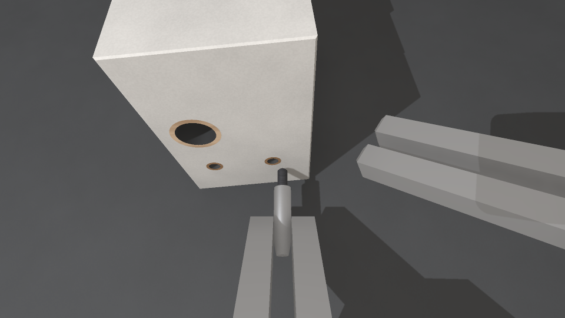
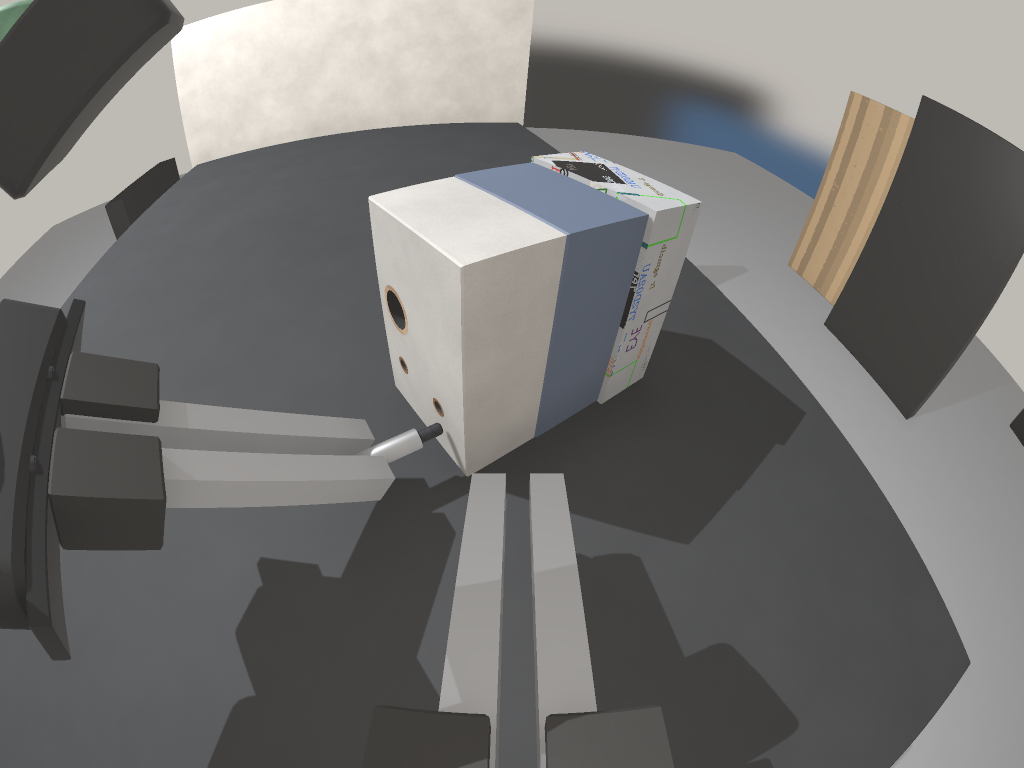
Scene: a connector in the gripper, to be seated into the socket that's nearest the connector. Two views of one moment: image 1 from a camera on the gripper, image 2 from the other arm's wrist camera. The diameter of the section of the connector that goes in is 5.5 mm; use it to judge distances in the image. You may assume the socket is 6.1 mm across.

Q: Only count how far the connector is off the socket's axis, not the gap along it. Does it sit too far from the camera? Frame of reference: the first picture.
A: Yes.

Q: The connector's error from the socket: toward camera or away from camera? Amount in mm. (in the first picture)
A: Away from camera, 7.3 mm.

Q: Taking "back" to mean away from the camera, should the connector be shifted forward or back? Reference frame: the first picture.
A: forward

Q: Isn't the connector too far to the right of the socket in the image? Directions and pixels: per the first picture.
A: Yes

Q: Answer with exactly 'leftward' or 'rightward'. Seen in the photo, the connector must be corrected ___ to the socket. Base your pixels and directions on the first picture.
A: leftward

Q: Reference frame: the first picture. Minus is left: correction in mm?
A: -4.9 mm

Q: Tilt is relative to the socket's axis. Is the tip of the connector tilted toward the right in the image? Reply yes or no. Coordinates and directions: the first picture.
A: yes

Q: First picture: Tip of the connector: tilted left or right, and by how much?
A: Right by 4°

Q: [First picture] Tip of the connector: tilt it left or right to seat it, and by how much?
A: Left by 4°
